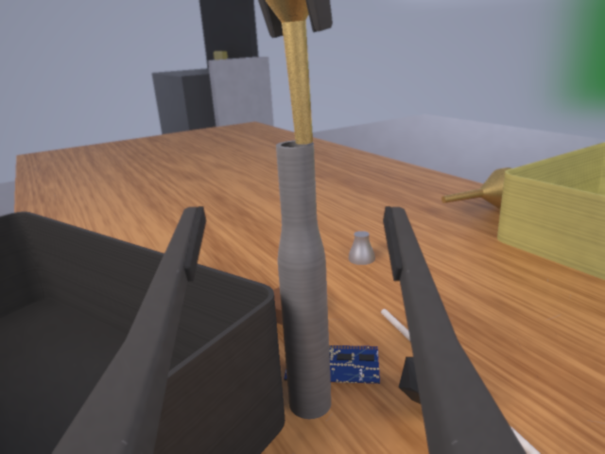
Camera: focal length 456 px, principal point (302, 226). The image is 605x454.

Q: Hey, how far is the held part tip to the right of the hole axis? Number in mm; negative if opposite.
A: 4.3

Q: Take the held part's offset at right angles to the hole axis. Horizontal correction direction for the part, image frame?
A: left

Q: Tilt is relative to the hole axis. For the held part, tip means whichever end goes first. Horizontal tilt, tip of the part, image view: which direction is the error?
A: Right

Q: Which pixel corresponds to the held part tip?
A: (304, 142)

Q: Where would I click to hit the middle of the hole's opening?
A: (294, 144)

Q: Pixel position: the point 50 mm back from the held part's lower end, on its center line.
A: (293, 17)

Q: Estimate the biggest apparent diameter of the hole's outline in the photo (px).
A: 28 px

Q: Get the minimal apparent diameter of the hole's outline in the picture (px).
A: 6 px

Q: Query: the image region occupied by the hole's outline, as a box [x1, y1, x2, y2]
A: [280, 141, 308, 147]

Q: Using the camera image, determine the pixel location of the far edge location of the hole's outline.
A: (294, 141)

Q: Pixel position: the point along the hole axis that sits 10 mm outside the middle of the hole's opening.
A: (293, 121)

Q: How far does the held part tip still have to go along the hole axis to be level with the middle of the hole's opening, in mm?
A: 1.3 mm

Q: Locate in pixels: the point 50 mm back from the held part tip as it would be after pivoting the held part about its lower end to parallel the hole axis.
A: (297, 17)

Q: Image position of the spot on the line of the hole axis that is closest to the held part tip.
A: (294, 141)

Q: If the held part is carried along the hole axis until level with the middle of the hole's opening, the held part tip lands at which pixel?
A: (304, 144)
